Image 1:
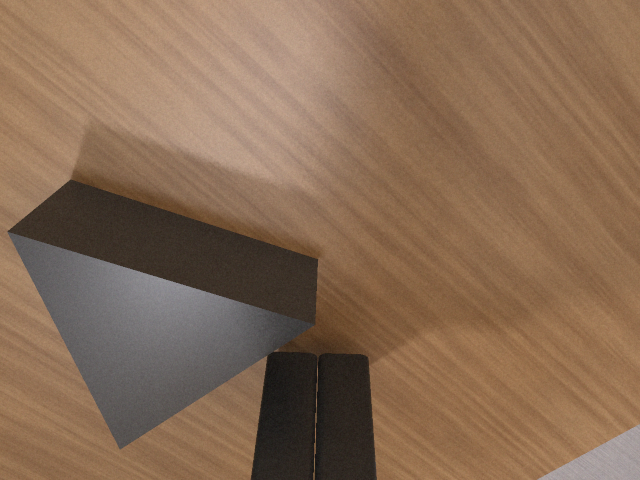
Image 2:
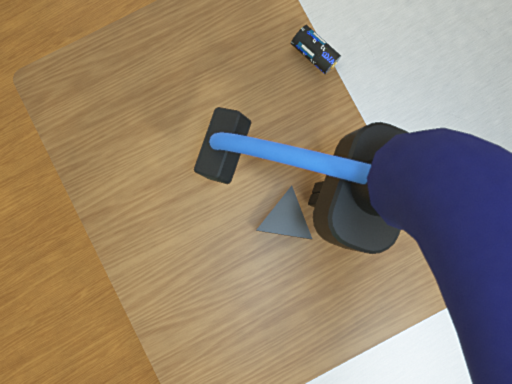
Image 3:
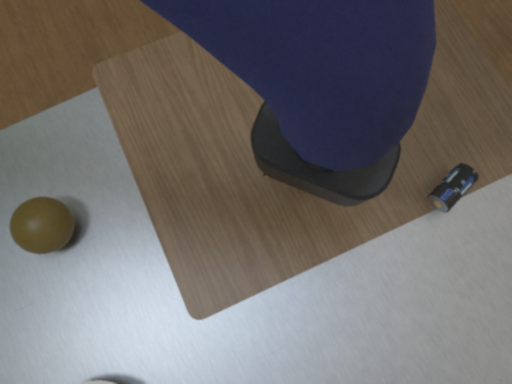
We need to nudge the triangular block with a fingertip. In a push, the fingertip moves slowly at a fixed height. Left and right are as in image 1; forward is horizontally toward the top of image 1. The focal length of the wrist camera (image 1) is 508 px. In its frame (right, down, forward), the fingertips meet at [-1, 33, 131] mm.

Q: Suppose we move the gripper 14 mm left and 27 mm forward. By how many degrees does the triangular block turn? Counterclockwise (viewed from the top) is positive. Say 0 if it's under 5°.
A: 33
